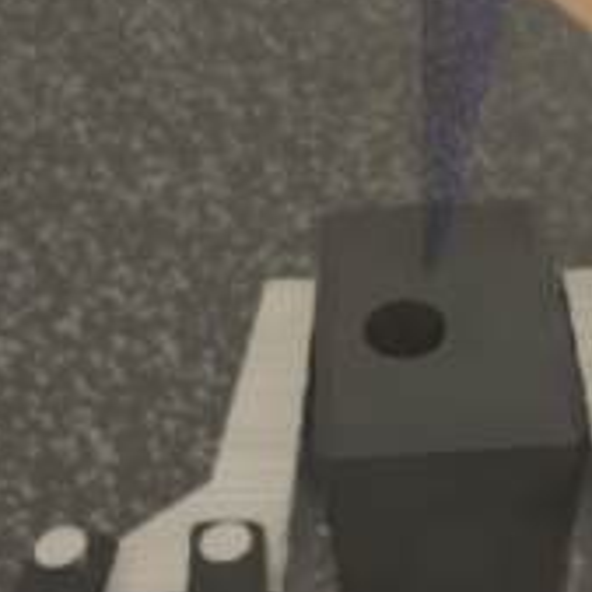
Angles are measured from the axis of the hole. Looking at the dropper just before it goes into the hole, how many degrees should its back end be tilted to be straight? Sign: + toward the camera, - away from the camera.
-11°

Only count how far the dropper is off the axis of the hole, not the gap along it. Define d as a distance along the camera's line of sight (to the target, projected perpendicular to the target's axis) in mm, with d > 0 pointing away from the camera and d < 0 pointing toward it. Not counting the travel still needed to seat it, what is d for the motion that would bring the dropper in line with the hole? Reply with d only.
-7

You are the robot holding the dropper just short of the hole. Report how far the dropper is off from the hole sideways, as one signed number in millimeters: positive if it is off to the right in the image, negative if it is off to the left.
+3 mm

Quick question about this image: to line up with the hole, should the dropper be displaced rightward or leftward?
It should be displaced leftward.

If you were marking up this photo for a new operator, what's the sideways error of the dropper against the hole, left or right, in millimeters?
Right, 3 mm

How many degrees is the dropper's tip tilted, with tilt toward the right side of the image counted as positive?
-6°
